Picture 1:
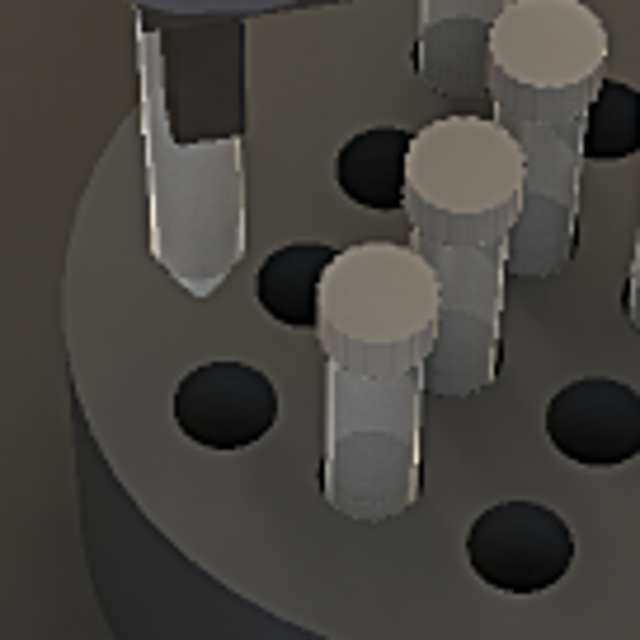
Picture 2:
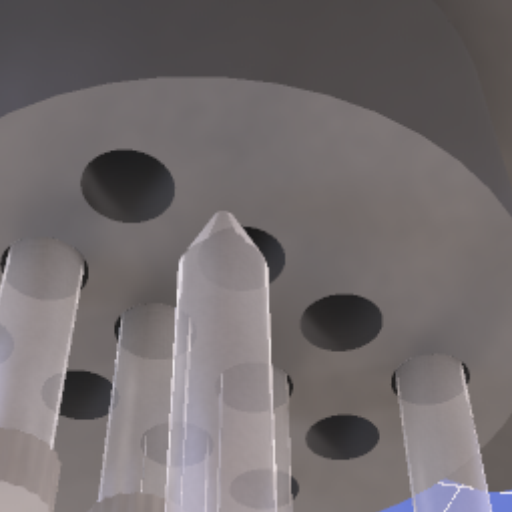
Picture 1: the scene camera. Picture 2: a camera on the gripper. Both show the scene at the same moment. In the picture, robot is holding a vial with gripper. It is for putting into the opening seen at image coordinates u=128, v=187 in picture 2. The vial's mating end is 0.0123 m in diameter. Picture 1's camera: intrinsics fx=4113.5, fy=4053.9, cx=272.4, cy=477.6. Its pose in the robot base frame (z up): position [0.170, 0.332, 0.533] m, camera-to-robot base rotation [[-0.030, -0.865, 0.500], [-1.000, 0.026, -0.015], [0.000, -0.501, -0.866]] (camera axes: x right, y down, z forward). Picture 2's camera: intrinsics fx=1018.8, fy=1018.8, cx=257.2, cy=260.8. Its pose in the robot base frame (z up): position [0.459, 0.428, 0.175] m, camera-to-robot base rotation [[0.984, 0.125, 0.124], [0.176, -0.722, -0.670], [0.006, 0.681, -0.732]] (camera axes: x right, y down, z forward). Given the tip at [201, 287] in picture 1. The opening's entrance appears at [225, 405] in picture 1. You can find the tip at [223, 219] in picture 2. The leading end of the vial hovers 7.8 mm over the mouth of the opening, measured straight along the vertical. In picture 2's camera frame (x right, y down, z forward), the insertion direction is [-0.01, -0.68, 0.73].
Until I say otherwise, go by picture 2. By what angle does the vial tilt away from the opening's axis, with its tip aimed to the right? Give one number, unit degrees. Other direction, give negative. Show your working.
Tip at [223, 219]
30 mm back along its center line: [222, 375]
If it were straight, that would be at [219, 377]
The difference has a component of 2.9 px to the right
At about 8.1 px/mm, that's 2.9 / 8.1 = 0.4 mm
Its rear end leans asin(0.4 / 30) = 1° that way, so its tip points to the left
So: -1
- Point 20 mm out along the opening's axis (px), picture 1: [223, 327]
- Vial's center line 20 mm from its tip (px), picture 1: [196, 205]
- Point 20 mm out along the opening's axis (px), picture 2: [115, 279]
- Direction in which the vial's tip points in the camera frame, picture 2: [-0.02, -0.67, 0.74]
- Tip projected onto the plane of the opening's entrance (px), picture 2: [224, 185]
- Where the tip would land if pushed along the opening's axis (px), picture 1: [202, 317]
